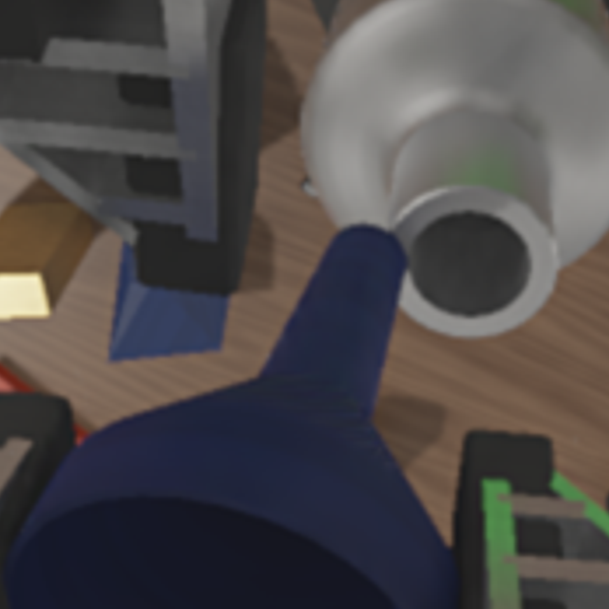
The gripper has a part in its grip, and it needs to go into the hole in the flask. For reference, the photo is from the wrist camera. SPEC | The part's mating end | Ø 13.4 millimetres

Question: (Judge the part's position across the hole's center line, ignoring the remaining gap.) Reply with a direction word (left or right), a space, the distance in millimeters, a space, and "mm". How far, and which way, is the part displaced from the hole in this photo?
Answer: left 13.4 mm

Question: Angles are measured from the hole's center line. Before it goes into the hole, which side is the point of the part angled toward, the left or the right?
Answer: It's angled toward the right.

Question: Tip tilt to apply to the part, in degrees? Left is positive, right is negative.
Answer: +5.5°
